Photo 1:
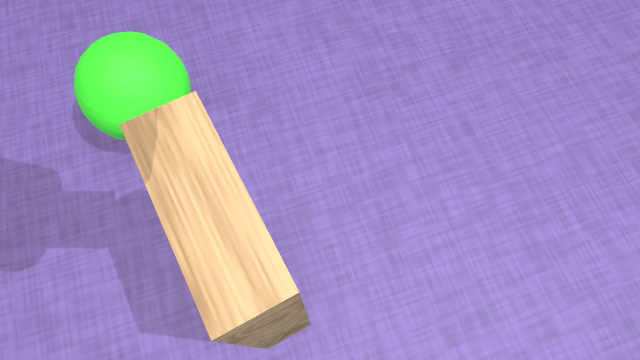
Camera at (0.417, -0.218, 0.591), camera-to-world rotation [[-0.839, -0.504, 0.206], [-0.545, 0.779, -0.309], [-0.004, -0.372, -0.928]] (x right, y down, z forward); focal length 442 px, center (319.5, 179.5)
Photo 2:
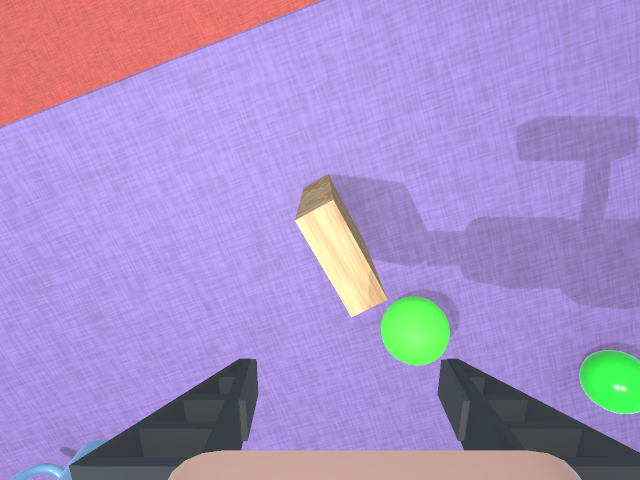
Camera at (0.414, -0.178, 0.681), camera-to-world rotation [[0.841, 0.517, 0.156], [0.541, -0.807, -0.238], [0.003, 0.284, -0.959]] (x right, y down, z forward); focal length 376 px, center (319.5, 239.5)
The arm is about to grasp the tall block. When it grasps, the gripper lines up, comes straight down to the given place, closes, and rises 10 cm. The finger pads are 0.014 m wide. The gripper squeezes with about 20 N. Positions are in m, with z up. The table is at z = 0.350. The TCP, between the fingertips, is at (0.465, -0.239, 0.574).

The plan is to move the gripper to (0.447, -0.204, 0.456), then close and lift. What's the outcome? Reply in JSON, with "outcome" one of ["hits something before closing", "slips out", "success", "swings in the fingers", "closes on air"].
{"outcome": "slips out"}

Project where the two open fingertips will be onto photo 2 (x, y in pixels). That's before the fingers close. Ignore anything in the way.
(292, 195) and (391, 196)

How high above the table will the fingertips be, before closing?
0.106 m
